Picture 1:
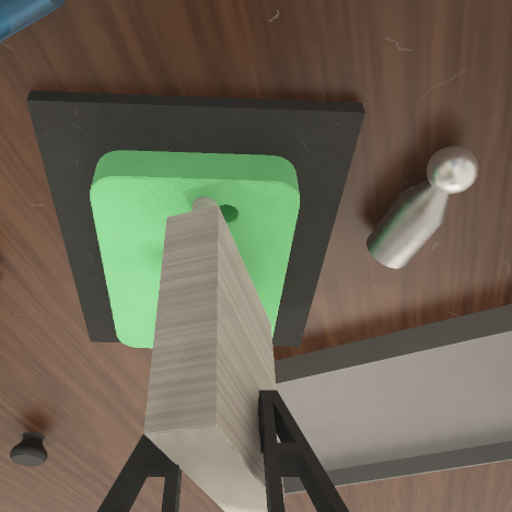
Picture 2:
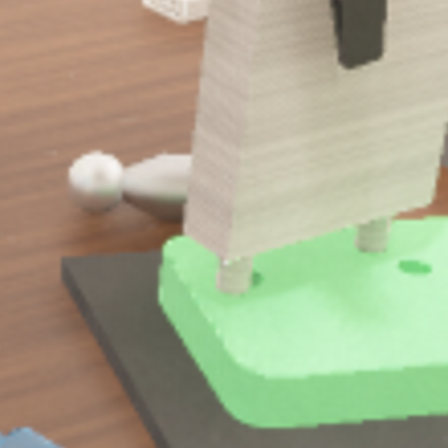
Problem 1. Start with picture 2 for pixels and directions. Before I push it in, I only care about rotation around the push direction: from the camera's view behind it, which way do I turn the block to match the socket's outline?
Clockwise

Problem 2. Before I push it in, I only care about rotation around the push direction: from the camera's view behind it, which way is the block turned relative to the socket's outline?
Counterclockwise

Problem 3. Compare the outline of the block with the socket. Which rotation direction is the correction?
Clockwise

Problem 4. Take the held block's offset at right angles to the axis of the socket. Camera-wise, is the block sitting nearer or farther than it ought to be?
nearer

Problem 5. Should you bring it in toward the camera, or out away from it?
Out away from it

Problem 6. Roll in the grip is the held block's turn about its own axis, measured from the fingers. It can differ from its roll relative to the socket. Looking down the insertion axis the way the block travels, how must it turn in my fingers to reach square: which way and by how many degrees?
Clockwise, 18 degrees

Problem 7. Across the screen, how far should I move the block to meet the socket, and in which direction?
7.0 mm to the right

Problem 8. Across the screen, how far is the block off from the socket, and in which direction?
7.0 mm to the left
